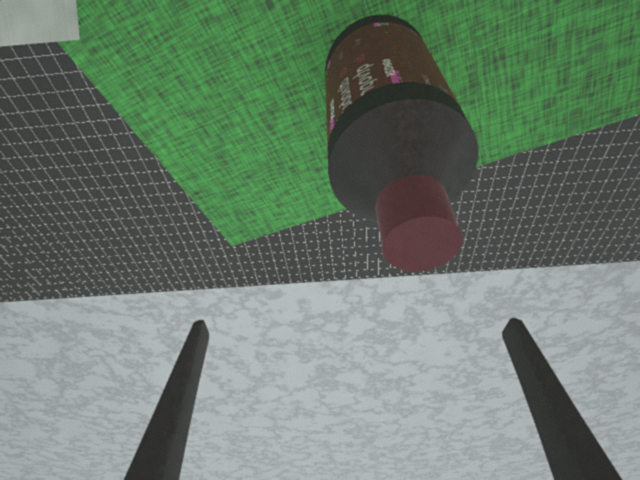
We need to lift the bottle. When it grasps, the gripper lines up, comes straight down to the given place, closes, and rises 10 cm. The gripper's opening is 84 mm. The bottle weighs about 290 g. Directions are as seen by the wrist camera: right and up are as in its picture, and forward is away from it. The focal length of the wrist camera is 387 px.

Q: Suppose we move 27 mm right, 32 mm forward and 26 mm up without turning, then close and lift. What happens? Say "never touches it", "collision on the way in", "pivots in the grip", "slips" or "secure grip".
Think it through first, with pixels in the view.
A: Open fingertips: (306, 236) and (538, 235)
Their height above the table: 150 mm
Way in: clear.
The fingers overlap it by 5 mm from their tips.
Width at the pads: 27 mm
Once gripped, the pads press on it head-on.
Weight: about 290 g
Center of mass: (388, 119), 1 mm horizontally from the middle of where it's gripped
The pads can hold that.
Answer: secure grip
